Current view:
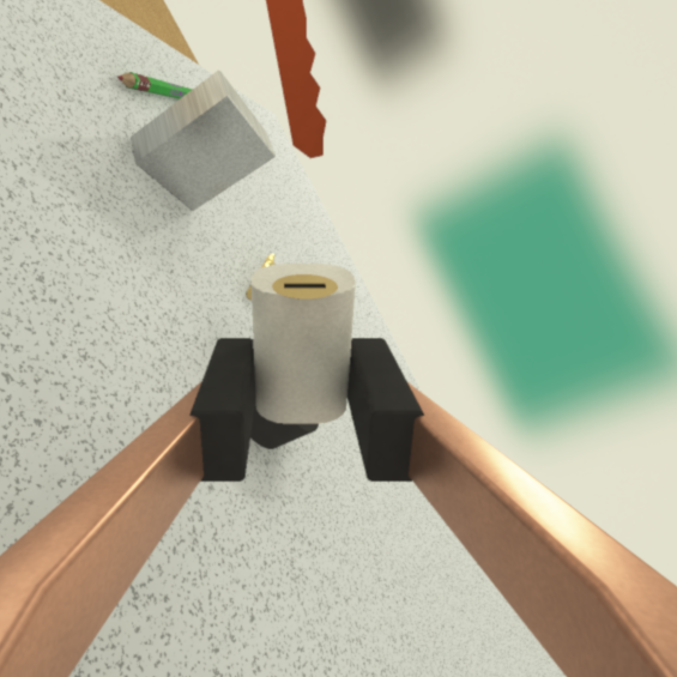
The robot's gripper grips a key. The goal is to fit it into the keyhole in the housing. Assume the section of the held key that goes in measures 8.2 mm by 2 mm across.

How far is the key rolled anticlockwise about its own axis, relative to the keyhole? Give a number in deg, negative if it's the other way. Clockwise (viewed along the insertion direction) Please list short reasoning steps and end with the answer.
Across its tip, its midline runs from [310, 158] to [322, 155]
Matched to the keyhole, that would run from [310, 158] to [322, 155]
So it's rolled about 0°
Answer: 0

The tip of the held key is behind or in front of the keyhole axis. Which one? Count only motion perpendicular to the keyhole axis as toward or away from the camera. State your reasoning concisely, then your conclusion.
Tip at [316, 157], keyhole at [304, 286]
Gap along the axis ≈ 26.1 mm
Pushed straight in, it lands at [313, 283]
Its miss has a component of 2.5 px away from the viewer
Scale that way ≈ 1.71 px/mm
Offset = 2.5 / 1.71 = 1.5 mm
Answer: behind

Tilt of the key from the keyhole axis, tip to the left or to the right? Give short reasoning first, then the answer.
Tip at [316, 157]
20 mm back along its center line: [296, 40]
If it were straight, that would be at [320, 34]
The difference has a component of 23.9 px to the left
At about 5.65 px/mm, that's 23.9 / 5.65 = 4.2 mm
Its rear end leans asin(4.2 / 20) = 12° that way, so its tip points to the right
Answer: right

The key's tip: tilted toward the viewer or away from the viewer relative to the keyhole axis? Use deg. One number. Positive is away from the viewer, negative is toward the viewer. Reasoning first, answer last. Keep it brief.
If it were straight, the key would be seen about 82° from end-on
It's seen about 93° from end-on
Its rear end leans 93 - 82 = 11° away from the viewer, so its tip points toward the viewer
Answer: -11

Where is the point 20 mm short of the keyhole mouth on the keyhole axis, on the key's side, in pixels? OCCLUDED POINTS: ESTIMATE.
[306, 190]

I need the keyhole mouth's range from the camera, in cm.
10.8 cm

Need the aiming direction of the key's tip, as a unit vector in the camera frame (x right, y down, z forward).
[0.20, 0.93, 0.30]

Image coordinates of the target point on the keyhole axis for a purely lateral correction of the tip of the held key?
[307, 158]
